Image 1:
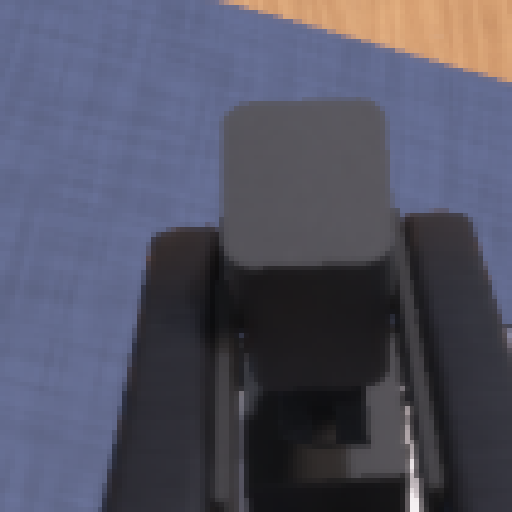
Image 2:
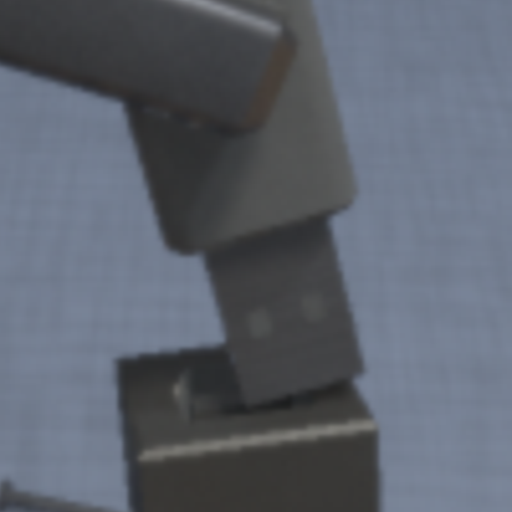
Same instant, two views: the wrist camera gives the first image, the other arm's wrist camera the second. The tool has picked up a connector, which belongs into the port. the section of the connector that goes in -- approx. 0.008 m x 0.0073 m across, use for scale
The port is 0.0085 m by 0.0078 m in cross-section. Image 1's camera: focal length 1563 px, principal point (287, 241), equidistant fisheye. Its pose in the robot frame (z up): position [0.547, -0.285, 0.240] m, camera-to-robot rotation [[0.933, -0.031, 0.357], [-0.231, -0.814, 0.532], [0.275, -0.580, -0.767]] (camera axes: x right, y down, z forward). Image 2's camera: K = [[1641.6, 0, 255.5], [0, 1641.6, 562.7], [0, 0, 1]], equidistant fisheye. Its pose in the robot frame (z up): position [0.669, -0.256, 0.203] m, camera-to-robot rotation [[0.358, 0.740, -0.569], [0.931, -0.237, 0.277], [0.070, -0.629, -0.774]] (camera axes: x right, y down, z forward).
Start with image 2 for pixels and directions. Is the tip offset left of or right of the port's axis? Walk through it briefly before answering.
Tip at (297, 369), port at (239, 386)
Gap along the axis ≈ 0.9 mm
Pushed straight in, it lands at (297, 380)
Its miss has a component of 58.2 px right
Scale that way ≈ 15.15 px/mm
Offset = 58.2 / 15.15 = 3.8 mm
Final answer: Right

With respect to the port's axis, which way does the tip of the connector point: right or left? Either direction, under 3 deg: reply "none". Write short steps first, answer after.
Tip at (297, 369)
10 mm back along its center line: (261, 233)
If it were straight, that would be at (290, 228)
The difference has a component of 29.8 px left
At about 15.85 px/mm, that's 29.8 / 15.85 = 1.9 mm
Its rear end leans asin(1.9 / 10) = 11° that way, so its tip points right
Final answer: Right
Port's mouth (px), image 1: (322, 405)
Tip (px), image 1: (321, 362)
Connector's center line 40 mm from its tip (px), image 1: (306, 183)
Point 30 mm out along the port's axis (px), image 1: (311, 221)
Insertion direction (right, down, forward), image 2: [0.05, 0.84, 0.55]
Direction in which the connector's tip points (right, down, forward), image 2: [0.24, 0.80, 0.55]
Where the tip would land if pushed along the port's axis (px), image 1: (322, 367)
